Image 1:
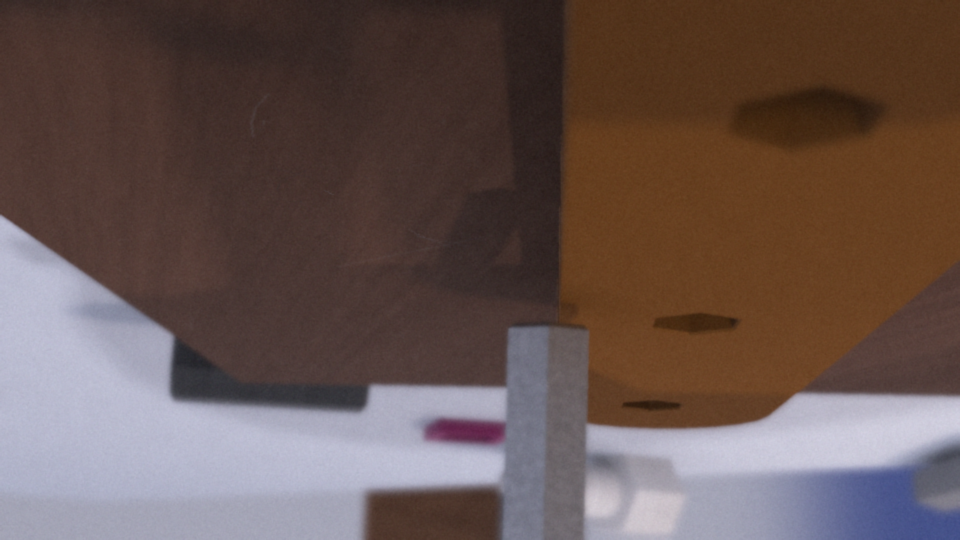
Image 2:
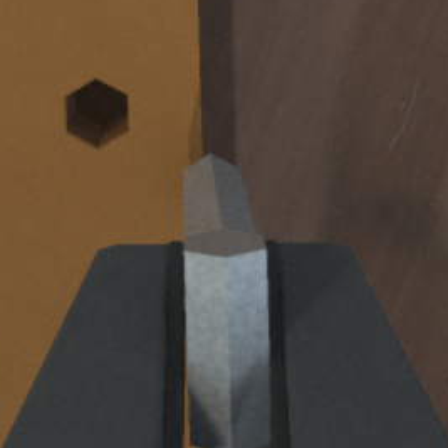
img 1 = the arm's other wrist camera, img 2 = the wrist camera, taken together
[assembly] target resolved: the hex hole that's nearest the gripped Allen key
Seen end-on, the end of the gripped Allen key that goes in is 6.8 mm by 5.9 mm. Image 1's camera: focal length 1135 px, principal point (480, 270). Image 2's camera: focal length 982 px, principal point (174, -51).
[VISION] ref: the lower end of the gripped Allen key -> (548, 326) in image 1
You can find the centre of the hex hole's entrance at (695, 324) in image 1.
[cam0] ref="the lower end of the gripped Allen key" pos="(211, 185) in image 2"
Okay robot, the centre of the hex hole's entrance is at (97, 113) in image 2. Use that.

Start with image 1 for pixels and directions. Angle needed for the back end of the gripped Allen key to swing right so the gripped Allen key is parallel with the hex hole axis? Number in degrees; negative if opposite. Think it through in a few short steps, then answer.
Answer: Tip at (548, 326)
10 mm back along its center line: (545, 461)
If it were straight, that would be at (546, 460)
The difference has a component of 2.7 px left
At about 13.68 px/mm, that's 2.7 / 13.68 = 0.2 mm
Its back end leans asin(0.2 / 10) = 1° that way, so its tip points right
Answer: +1
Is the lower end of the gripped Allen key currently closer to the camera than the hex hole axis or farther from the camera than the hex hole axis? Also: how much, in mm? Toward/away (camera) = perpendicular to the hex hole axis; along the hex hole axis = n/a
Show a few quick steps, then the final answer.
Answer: Image 1: tip at (548, 326), hex hole at (695, 324)
Image 2: tip at (211, 185), hex hole at (97, 113)
Let g be the gap along the axis, d the offset away from image 1's camera, and s the offset to the right in image 1
s ≈ -11.3 mm
In image 1 it looks 0.0 mm out along the axis: 0.97 g + 0.23 d + 0.01 s = 0.0
In image 2 it looks 3.6 mm out along the axis: 0.3 g - 0.88 d + 0.37 s = 3.6
Solving: g = 2.0 mm, d = -8.1 mm
Answer: 8.1 mm closer
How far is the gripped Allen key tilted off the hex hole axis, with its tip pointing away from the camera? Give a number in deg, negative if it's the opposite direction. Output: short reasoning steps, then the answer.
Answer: If it were straight, the gripped Allen key would be seen about 77° from end-on
It's seen about 83° from end-on
Its back end leans 83 - 77 = 6° farther from the camera, so its tip points closer to the camera
Answer: -6
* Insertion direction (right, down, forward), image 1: [0.03, -0.96, 0.28]
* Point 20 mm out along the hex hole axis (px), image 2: (76, 182)
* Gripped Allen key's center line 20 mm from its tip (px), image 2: (219, 245)
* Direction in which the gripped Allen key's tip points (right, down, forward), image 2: [0.00, -0.01, 1.00]
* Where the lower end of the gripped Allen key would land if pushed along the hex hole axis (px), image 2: (210, 177)
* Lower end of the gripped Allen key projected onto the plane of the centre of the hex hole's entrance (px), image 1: (549, 299)
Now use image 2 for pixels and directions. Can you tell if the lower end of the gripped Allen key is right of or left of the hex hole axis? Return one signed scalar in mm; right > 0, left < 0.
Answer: +12.7
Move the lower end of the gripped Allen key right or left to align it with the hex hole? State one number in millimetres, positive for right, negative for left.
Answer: -12.7
